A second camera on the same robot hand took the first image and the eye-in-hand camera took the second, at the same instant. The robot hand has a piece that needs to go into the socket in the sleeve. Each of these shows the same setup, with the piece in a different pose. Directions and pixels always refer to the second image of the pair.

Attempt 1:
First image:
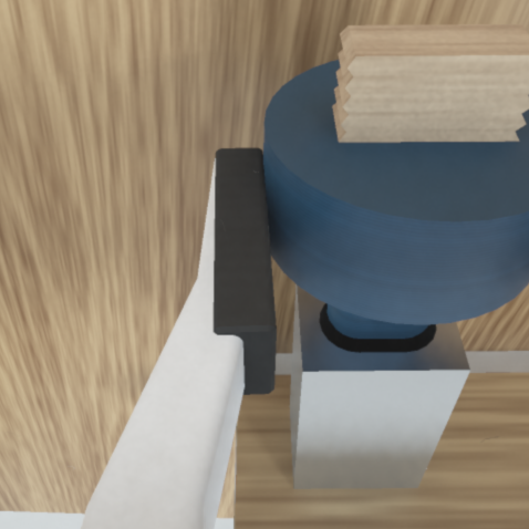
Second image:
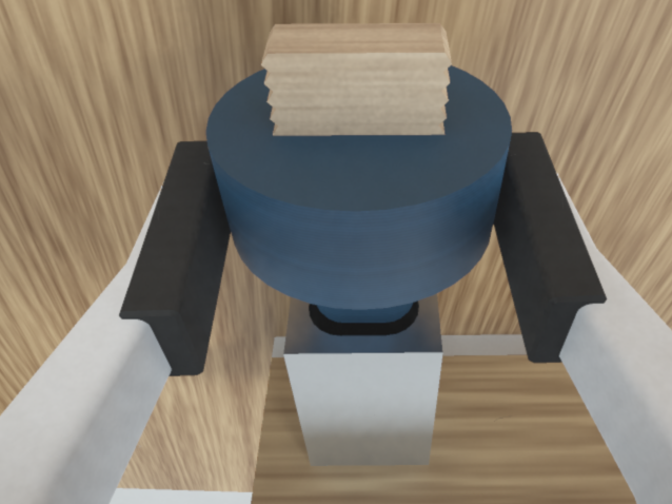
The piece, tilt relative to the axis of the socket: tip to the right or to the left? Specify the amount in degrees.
1° left
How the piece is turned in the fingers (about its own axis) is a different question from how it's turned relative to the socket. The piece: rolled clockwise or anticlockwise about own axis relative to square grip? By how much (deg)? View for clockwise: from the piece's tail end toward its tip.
2° clockwise
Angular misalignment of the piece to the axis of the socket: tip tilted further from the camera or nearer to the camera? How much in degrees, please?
0°
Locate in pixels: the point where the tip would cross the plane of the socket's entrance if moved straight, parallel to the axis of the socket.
(364, 300)
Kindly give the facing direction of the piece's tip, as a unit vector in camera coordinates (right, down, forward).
[0.01, 0.71, 0.71]

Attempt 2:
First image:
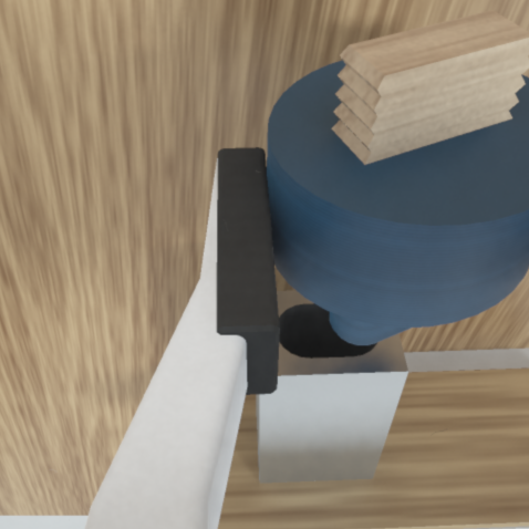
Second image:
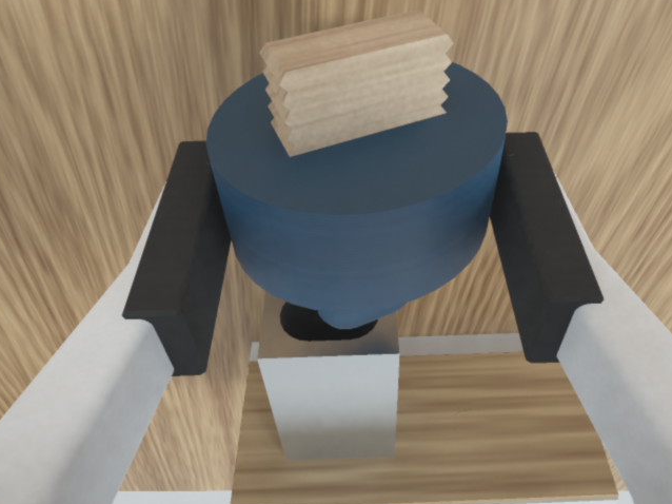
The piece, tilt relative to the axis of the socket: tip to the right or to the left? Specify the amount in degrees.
0°
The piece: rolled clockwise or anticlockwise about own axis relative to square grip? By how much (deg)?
23° anticlockwise
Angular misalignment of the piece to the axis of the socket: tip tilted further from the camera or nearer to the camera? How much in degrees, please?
0°
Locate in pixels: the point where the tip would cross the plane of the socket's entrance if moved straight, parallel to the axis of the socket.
(365, 333)
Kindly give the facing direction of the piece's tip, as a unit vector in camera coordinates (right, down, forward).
[0.00, 0.70, 0.71]

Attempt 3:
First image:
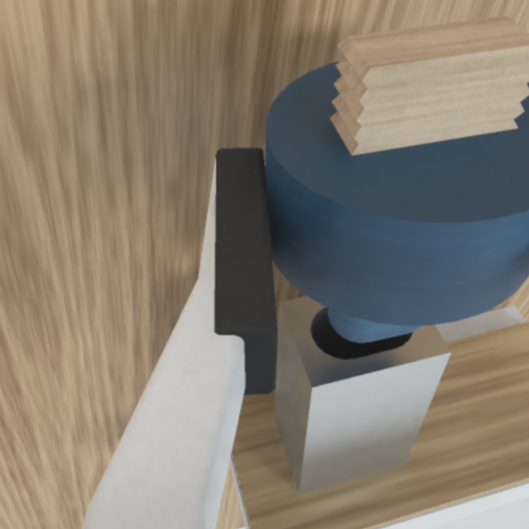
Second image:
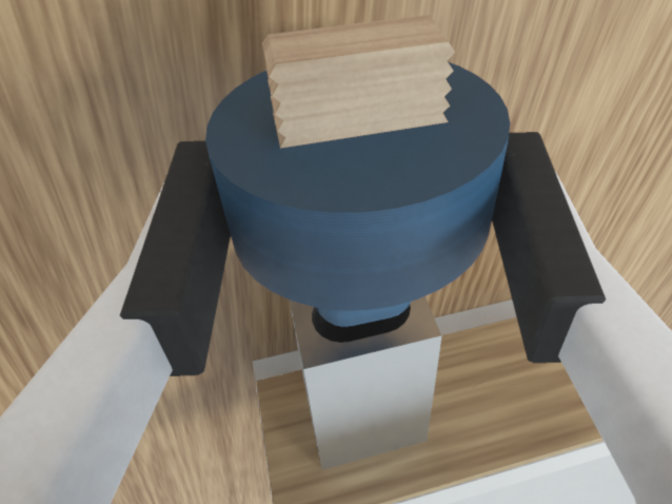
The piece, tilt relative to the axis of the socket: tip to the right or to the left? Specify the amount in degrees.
0°
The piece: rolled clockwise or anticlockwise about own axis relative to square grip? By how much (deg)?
12° anticlockwise
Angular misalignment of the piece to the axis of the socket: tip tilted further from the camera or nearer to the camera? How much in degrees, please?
0°
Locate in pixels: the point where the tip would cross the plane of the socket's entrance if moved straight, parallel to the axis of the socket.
(365, 330)
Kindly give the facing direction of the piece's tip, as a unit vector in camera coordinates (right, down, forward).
[0.00, 0.70, 0.71]

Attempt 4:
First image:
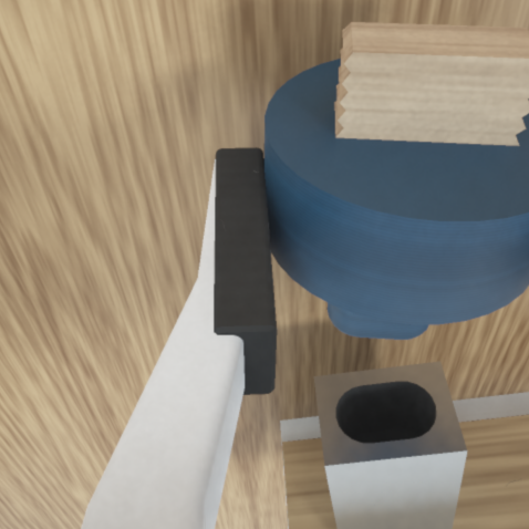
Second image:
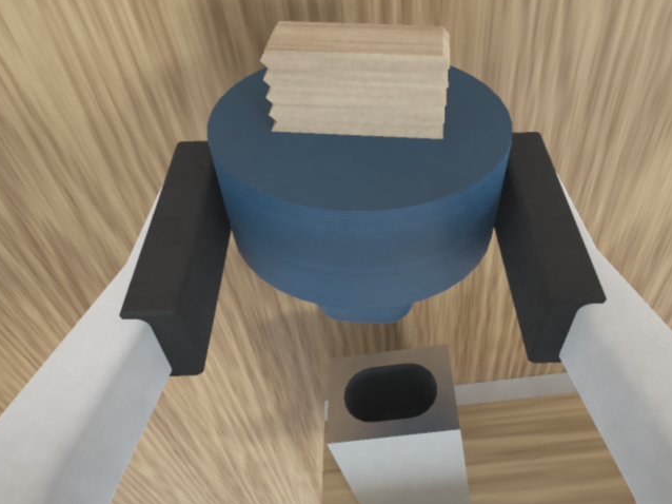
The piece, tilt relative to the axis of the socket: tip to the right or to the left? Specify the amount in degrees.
9° left
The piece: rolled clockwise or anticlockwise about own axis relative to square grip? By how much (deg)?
7° clockwise
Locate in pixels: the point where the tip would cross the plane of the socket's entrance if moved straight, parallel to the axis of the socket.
(387, 376)
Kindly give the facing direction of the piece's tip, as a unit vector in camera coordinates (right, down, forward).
[0.01, 0.71, 0.71]

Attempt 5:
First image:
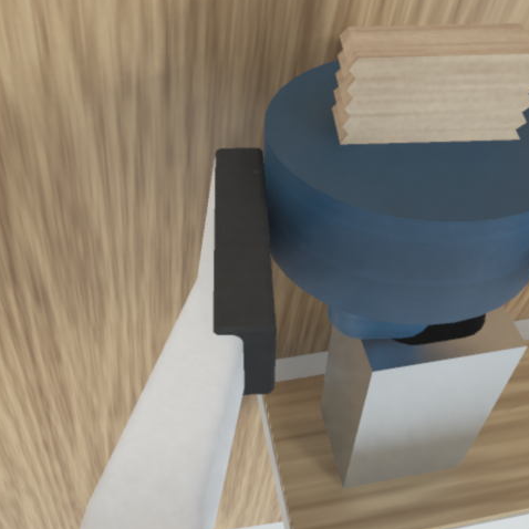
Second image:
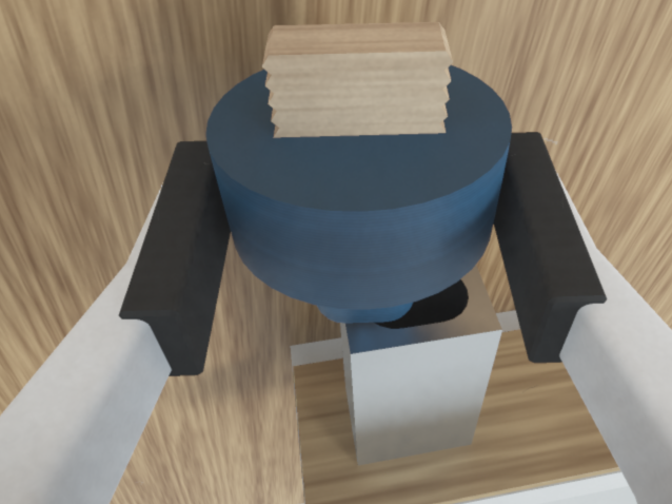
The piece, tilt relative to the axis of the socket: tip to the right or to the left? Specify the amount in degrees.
0°
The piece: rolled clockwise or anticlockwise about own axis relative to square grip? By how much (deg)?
0°
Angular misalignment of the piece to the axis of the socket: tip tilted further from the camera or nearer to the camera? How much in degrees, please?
0°
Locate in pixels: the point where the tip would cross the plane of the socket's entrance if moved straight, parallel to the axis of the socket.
(364, 302)
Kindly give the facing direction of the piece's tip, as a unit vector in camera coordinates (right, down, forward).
[0.01, 0.70, 0.71]

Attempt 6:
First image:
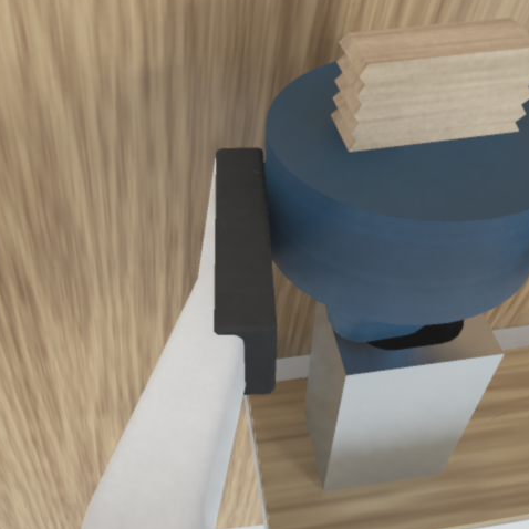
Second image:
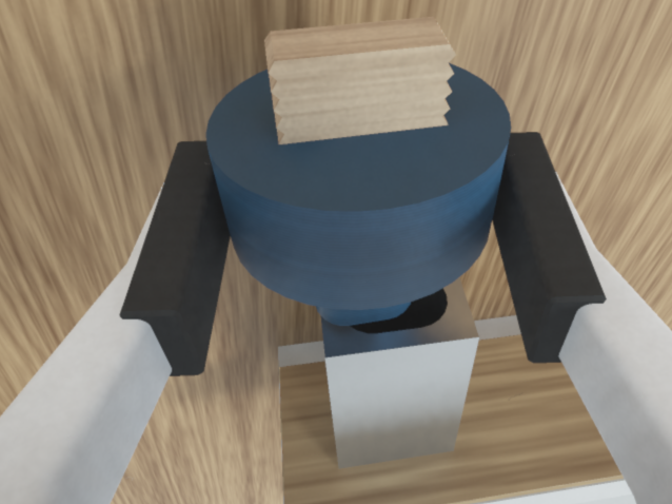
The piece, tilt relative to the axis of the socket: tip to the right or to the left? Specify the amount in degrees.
0°
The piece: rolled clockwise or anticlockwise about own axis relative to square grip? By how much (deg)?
9° anticlockwise
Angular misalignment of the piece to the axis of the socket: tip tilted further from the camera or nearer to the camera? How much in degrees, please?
0°
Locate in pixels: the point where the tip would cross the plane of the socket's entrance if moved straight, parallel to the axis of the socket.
(364, 303)
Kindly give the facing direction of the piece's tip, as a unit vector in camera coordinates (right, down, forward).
[0.00, 0.71, 0.71]
